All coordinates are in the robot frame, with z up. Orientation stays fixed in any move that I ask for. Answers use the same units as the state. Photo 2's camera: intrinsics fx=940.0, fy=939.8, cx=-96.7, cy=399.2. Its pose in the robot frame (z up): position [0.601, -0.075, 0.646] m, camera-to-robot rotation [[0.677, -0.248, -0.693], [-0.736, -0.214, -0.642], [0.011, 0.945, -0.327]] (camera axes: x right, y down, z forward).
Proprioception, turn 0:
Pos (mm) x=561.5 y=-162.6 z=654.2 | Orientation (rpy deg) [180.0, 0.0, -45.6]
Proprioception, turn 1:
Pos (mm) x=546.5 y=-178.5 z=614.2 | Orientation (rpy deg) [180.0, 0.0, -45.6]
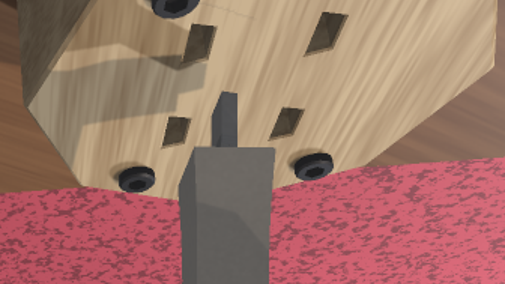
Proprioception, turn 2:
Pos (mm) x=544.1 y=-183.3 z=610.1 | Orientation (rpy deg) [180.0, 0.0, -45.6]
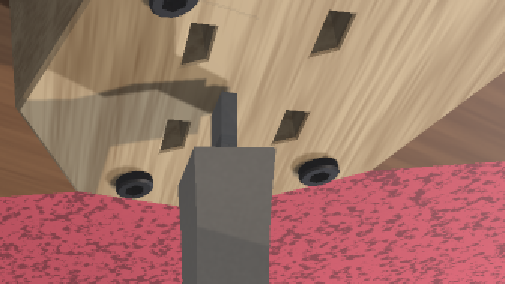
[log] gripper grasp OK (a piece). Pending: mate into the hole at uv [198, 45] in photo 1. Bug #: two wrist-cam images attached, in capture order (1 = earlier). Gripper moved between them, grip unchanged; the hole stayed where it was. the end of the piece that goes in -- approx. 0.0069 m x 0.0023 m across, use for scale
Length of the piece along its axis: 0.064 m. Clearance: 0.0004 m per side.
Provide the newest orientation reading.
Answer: [180.0, 0.0, -45.6]
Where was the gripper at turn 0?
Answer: x=561.5 y=-162.6 z=654.2
